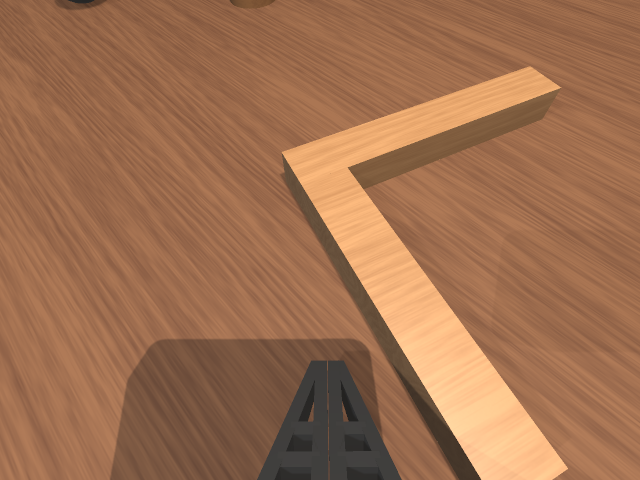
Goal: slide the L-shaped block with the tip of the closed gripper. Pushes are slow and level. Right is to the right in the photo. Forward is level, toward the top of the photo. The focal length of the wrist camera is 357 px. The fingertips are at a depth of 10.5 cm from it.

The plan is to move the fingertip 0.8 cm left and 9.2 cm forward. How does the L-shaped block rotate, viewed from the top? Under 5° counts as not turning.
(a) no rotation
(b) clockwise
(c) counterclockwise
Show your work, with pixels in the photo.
The push goes from [327, 365] to [306, 149].
In the photo, it goes mostly up.
The center of mass is at [415, 198]. Projected to the push's height, it's at [417, 191].
The push's line passes left of the center of mass.
Pushing up, left of the center of mass, turns it clockwise.
Answer: b

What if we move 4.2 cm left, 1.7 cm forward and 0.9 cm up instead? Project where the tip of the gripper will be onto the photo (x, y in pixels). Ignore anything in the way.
[188, 300]

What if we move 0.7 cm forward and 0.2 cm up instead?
[327, 341]

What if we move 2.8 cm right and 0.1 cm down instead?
[421, 366]
